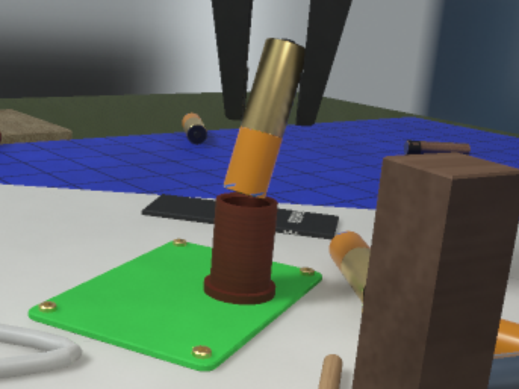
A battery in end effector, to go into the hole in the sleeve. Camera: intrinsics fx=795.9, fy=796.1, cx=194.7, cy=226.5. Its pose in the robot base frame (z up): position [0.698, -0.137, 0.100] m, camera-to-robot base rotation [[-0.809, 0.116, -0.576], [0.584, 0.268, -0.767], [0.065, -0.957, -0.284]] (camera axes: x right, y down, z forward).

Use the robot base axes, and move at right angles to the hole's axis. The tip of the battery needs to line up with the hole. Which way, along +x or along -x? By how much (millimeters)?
-x, 3 mm

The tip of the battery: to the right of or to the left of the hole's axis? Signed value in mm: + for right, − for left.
-1

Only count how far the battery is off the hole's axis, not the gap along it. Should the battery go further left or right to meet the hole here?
right

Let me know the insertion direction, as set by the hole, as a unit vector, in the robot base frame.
[0.00, 0.00, -1.00]

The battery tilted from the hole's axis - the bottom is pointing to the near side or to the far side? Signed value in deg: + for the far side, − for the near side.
-12

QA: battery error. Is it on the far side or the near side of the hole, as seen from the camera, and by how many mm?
Near side, 3 mm

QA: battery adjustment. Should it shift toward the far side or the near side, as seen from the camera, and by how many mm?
Far side, 3 mm

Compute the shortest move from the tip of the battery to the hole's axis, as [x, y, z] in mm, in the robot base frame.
[-3.0, -1.5, 0.0]

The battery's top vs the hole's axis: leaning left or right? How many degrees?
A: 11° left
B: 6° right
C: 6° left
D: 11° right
D

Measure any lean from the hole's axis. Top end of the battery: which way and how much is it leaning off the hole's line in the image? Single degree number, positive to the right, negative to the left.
11°
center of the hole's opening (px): [246, 200]
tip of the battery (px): [243, 193]
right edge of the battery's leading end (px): [264, 199]
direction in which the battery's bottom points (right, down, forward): [-0.28, 0.96, 0.09]
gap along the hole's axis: 3 mm
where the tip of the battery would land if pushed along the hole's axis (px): [242, 202]
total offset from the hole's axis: 3 mm
